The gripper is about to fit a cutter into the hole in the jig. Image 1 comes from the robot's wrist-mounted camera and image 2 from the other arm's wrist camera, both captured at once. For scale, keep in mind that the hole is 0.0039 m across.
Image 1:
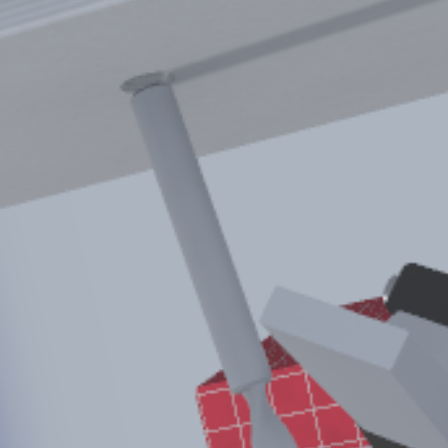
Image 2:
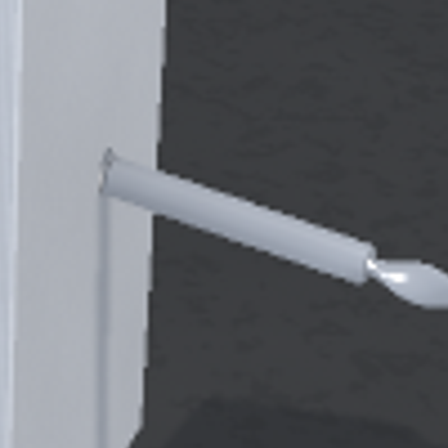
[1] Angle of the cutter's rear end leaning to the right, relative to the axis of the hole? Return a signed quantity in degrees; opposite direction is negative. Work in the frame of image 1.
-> +9.0
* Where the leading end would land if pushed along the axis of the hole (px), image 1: [148, 85]
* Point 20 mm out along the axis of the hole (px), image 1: [193, 334]
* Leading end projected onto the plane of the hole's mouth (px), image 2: [103, 173]
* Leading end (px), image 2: [107, 174]
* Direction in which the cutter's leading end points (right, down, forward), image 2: [-0.92, -0.34, 0.17]
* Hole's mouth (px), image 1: [148, 82]
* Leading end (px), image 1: [149, 90]
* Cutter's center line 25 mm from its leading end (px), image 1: [254, 390]
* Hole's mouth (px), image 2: [106, 172]
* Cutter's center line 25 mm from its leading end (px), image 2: [371, 266]
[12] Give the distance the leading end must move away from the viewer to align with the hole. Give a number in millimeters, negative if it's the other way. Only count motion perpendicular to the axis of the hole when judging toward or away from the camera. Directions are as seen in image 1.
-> -0.7
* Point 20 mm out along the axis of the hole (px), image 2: [324, 210]
